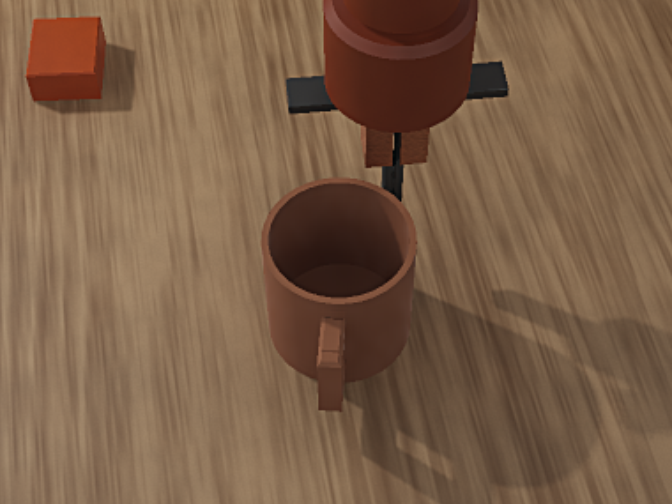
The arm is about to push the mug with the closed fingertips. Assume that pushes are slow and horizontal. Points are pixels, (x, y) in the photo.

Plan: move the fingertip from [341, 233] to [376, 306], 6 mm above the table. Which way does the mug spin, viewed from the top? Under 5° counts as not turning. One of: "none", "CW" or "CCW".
CW
